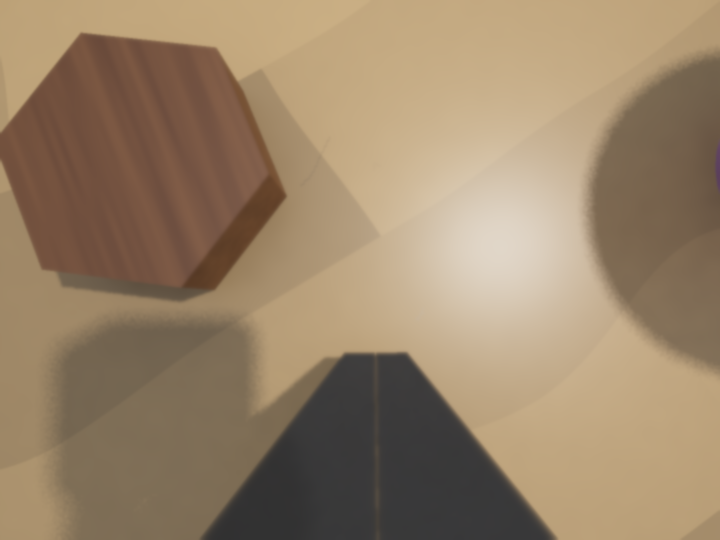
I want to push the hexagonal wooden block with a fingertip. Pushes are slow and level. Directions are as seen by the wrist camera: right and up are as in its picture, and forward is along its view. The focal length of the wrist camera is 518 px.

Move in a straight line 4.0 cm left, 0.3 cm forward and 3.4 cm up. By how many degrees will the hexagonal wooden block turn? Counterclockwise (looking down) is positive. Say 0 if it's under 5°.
0

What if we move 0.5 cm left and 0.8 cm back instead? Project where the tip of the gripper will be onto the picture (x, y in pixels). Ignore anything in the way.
(348, 371)

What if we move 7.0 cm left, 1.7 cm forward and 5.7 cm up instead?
(81, 115)
